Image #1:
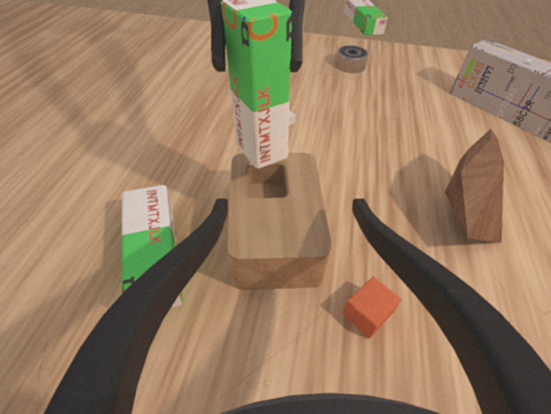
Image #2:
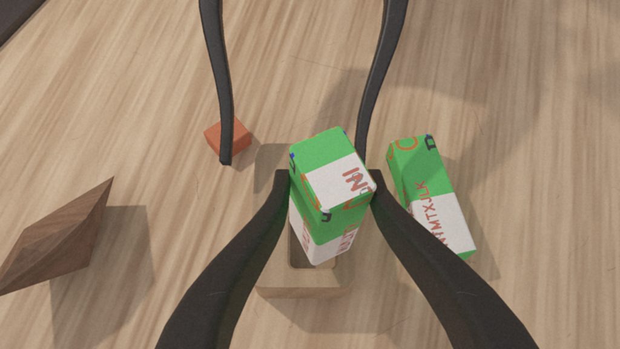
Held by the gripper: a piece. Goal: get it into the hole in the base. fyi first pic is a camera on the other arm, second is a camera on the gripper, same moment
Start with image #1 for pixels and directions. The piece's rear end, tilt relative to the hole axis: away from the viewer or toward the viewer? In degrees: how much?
0.8 degrees away

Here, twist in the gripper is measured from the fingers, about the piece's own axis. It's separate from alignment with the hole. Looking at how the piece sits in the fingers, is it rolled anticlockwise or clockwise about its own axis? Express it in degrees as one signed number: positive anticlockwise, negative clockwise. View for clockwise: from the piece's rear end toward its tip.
26.5

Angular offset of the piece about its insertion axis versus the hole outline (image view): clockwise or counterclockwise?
counterclockwise

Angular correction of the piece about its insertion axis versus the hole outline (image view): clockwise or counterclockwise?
clockwise

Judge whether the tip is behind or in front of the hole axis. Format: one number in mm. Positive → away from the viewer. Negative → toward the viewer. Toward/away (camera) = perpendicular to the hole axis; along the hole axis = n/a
2

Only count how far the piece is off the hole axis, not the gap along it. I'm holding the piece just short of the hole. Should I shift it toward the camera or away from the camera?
I should shift it toward the camera.

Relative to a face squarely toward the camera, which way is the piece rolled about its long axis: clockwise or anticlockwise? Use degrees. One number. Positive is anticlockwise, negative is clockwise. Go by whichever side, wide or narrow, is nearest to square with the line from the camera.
26.6
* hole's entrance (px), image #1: x=266, y=178
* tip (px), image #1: x=261, y=150
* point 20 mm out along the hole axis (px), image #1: x=266, y=151
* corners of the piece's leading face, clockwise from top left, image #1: x=236, y=144, x=265, y=134, x=287, y=157, x=257, y=169
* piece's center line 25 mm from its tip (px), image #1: x=259, y=109
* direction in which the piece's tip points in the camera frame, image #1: [0.00, 0.68, 0.73]
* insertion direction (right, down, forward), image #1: [-0.03, 0.67, 0.74]
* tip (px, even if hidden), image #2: x=319, y=233
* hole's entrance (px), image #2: x=312, y=239
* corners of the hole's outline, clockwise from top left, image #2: x=290, y=212, x=334, y=212, x=335, y=268, x=289, y=268
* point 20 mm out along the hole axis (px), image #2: x=313, y=226
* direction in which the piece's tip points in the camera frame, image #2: [-0.04, 0.40, 0.92]
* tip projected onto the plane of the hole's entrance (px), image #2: x=318, y=244
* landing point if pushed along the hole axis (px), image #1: x=261, y=176

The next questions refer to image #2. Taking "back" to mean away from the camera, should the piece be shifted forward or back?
back

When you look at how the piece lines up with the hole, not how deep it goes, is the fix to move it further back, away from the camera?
Yes
